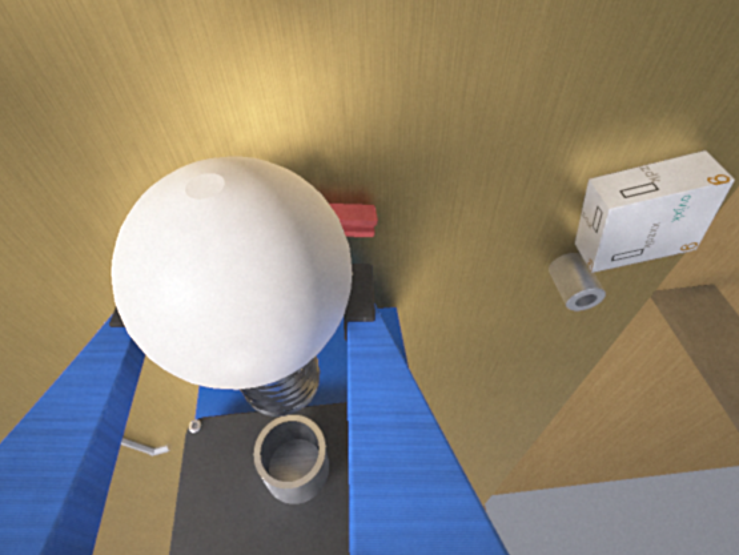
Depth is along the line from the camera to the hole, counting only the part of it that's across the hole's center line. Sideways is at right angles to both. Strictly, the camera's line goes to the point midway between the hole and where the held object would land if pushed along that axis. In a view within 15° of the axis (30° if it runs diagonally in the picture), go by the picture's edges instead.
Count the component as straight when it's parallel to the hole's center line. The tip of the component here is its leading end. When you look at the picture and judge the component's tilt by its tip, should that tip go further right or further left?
The tip should go further left.
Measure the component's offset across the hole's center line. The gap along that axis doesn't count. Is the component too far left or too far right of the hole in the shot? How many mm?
Right, 6.0 mm
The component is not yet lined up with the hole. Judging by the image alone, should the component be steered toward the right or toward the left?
Toward the left
